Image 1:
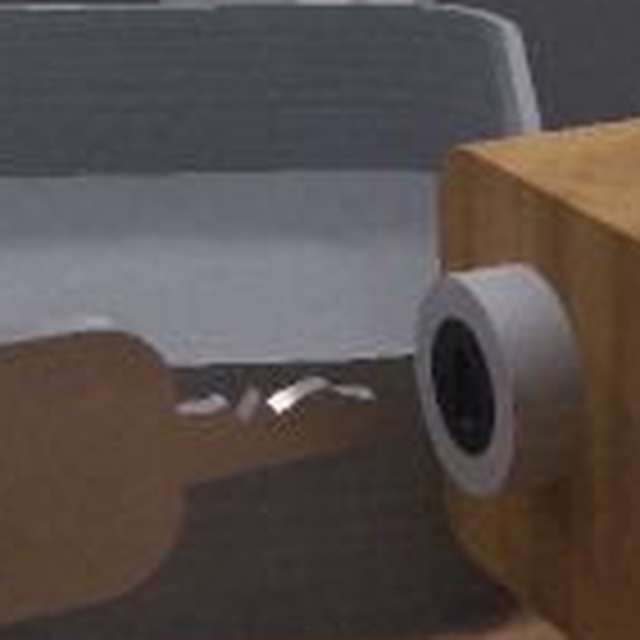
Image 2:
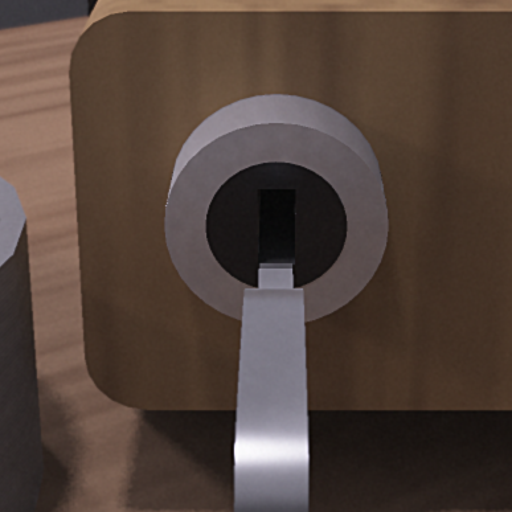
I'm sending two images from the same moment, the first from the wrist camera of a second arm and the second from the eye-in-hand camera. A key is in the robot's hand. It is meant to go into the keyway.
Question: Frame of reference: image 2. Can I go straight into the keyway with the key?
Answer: Yes. It's lined up and straight, so push it straight in.
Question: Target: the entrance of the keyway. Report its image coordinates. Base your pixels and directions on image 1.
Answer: [462, 386]
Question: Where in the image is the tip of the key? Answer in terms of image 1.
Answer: [370, 403]
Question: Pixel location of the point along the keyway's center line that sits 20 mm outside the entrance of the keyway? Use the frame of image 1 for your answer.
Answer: [254, 428]
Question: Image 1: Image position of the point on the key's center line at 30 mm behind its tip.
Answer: [38, 469]
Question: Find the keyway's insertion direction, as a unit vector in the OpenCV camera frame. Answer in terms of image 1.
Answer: [0.87, -0.13, 0.47]
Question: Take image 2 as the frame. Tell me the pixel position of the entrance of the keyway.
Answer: [276, 227]
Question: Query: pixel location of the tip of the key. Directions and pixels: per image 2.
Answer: [276, 274]
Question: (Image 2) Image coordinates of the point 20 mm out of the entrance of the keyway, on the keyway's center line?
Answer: [275, 348]
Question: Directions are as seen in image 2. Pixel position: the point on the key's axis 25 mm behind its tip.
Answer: [274, 466]
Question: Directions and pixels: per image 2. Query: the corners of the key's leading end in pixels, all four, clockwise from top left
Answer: [260, 263], [292, 263], [292, 285], [260, 285]
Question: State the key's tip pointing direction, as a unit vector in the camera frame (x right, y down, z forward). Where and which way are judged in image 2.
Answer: [0.00, -0.30, 0.95]
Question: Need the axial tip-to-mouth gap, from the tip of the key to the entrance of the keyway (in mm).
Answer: 9.0 mm
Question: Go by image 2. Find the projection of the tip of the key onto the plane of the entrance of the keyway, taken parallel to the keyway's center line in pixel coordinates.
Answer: [276, 225]
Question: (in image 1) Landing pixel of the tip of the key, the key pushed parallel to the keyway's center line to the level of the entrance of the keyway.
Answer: [462, 384]
